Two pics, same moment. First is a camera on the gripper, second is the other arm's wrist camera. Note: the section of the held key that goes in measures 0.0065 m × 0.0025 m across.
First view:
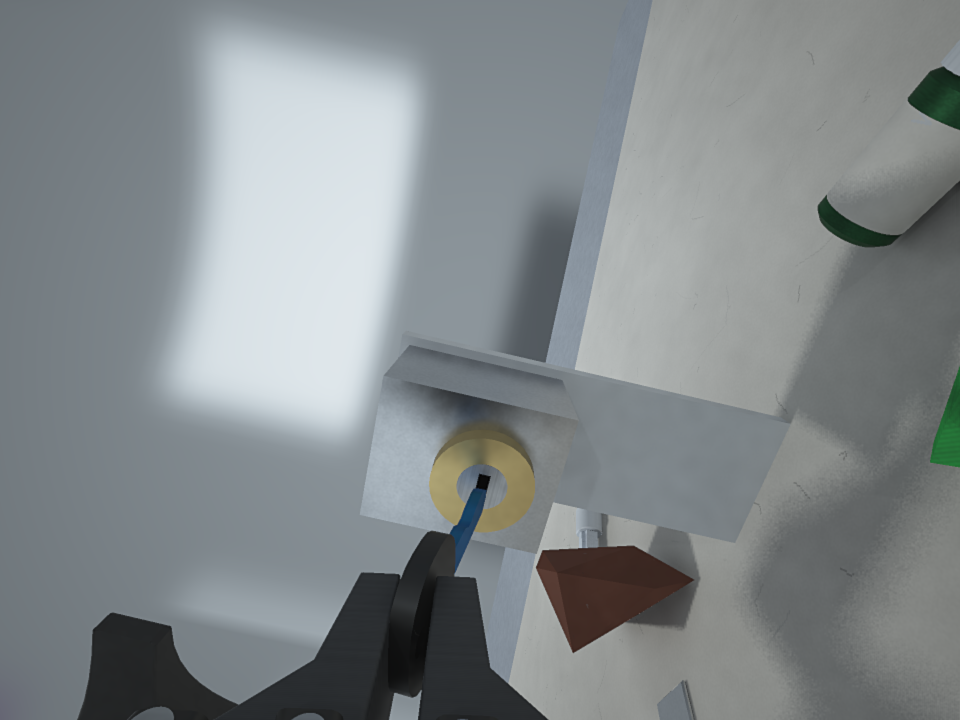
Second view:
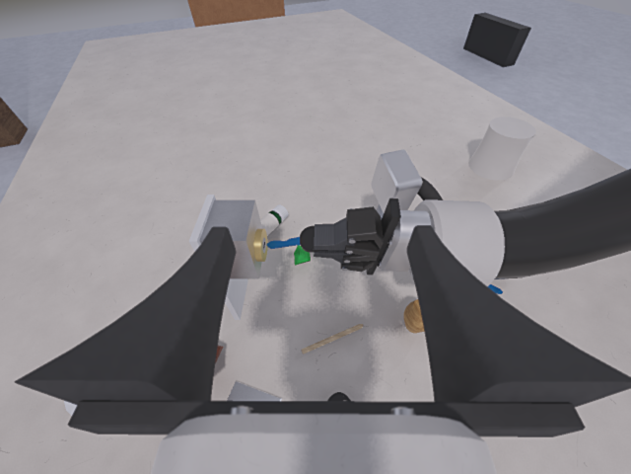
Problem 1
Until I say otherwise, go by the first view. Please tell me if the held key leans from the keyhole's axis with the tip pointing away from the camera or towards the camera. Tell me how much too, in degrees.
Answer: 3 deg away
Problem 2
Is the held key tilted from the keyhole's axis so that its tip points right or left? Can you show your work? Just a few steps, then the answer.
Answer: Tip at (481, 492)
30 mm back along its center line: (440, 576)
If it were straight, that would be at (473, 588)
The difference has a component of 33.7 px left
At about 5.71 px/mm, that's 33.7 / 5.71 = 5.9 mm
Its rear end leans asin(5.9 / 30) = 11° that way, so its tip points right
So: Right
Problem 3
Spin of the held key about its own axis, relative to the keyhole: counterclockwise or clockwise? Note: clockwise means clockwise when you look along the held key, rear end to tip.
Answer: Counterclockwise
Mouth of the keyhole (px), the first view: (481, 487)
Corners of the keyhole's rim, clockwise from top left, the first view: (479, 473), (490, 476), (484, 500), (472, 497)
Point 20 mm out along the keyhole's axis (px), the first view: (477, 541)
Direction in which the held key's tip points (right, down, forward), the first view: [0.23, -0.22, 0.95]
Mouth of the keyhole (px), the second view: (264, 245)
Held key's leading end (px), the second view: (267, 245)
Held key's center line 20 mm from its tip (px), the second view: (291, 241)
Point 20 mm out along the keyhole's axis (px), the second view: (289, 245)
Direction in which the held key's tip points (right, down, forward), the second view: [-0.97, 0.14, 0.18]
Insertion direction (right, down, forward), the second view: [-1.00, 0.00, 0.03]
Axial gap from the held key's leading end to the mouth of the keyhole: 2.4 mm
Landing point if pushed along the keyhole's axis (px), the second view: (264, 245)
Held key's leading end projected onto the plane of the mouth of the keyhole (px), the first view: (481, 487)
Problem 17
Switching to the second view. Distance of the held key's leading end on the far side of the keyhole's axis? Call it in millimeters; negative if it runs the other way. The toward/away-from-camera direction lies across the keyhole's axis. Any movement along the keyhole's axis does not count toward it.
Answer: -0.1
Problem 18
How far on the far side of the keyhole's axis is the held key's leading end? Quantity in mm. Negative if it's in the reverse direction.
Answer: -0.1
